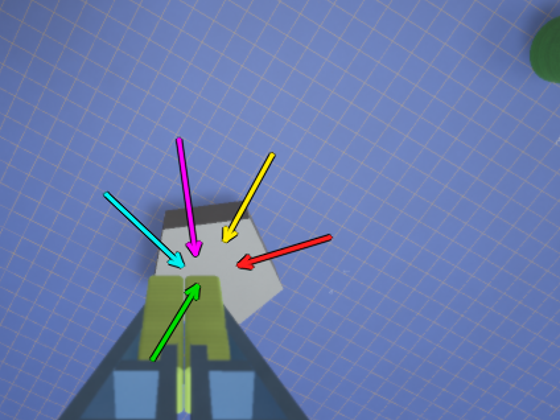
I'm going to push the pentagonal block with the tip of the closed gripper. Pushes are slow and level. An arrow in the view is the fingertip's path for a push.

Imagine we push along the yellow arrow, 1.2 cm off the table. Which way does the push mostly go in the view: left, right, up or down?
down

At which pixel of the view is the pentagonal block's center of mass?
(212, 265)

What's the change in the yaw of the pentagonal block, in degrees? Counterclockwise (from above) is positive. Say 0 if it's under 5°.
0
